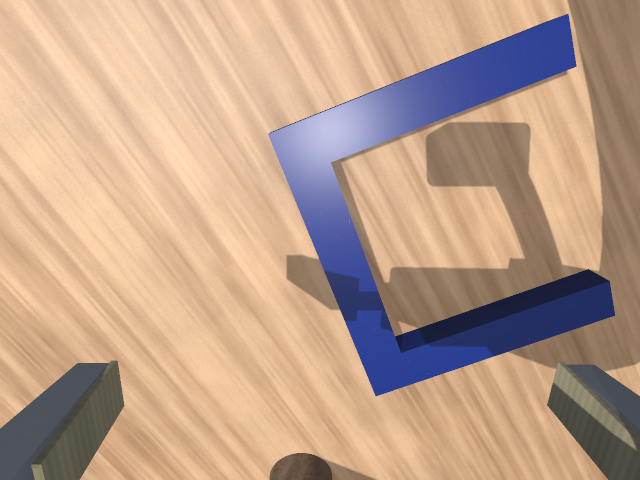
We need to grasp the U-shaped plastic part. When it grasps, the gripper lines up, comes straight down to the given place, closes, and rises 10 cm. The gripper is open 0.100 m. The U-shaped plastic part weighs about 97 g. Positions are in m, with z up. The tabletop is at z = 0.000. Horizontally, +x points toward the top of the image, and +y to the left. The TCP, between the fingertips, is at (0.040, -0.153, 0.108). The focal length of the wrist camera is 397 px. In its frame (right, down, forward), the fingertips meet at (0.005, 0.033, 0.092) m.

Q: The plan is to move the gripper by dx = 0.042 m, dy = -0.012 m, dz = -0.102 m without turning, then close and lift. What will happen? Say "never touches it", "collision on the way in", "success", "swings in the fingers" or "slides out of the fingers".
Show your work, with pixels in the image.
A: Open fingertips: (234, 149) and (459, 155)
Their height above the table: 0.006 m
Way in: clear.
The fingers overlap it by 0.009 m from their tips.
Width at the pads: 0.024 m
Once gripped, the pads press on it about 15° from head-on.
Weight: about 97 g
Center of mass: (421, 239), 0.062 m horizontally from the middle of where it's gripped
The pads can hold that.
Answer: success

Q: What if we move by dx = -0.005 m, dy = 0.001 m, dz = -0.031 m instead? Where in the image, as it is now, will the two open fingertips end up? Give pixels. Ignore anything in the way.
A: (164, 330) and (485, 332)
